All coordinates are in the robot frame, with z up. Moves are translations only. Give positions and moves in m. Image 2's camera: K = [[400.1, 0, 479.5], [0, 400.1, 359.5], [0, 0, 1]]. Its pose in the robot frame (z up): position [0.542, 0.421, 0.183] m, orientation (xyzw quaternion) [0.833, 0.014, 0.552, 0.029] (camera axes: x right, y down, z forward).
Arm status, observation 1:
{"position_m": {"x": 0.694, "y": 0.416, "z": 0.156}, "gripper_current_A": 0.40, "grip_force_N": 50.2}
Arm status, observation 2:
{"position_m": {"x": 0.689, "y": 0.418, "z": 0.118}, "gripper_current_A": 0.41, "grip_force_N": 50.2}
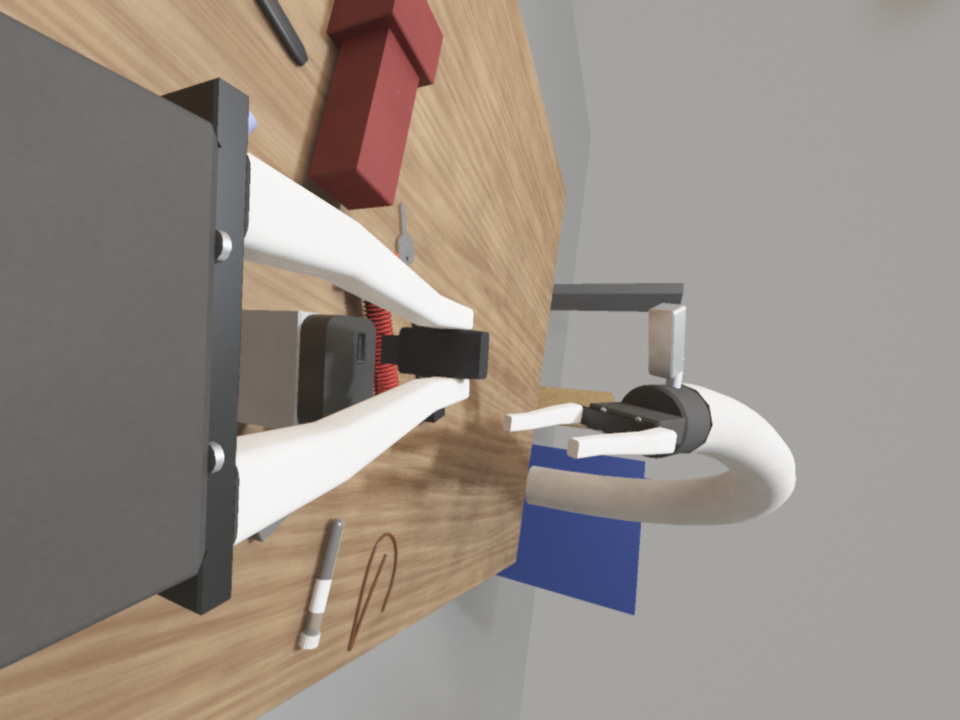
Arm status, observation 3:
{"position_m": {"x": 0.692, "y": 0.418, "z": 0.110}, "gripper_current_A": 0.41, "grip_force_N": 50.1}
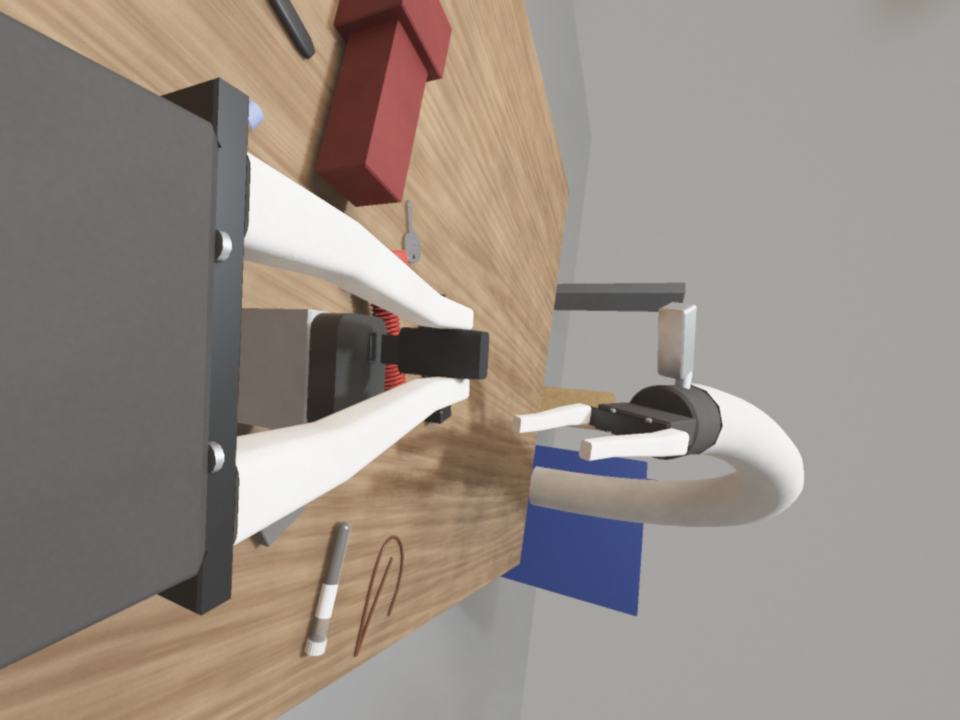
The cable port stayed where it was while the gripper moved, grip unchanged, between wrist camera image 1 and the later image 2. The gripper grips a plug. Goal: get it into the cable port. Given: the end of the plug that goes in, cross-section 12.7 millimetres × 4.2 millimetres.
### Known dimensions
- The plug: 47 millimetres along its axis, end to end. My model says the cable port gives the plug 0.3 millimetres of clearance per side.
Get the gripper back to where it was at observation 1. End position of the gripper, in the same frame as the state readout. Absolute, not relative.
{"x": 0.694, "y": 0.416, "z": 0.156}
